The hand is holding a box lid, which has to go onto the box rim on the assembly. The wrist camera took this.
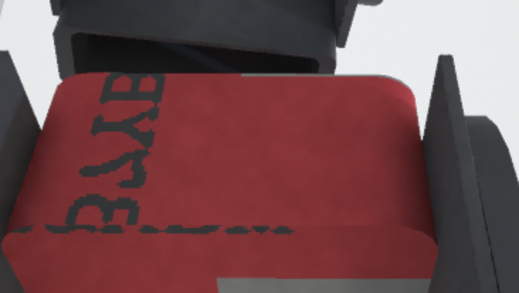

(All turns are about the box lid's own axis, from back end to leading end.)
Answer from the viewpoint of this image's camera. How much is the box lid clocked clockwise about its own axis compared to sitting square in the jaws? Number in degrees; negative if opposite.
0
